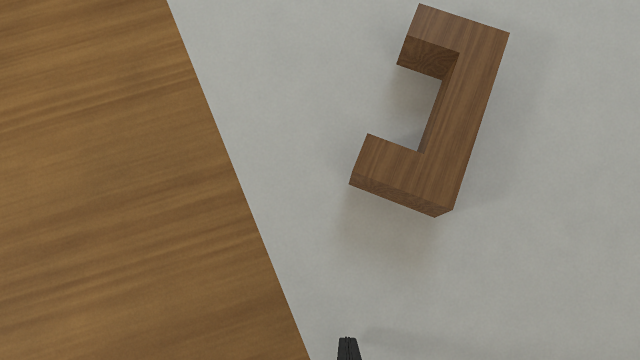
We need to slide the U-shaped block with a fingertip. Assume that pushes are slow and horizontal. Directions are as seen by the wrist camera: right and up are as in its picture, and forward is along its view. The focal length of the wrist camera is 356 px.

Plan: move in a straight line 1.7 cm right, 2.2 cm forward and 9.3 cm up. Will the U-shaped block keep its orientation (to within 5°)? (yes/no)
no

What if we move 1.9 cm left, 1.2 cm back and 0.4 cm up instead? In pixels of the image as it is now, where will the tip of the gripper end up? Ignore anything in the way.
(303, 346)

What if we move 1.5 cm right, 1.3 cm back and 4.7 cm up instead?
(387, 240)
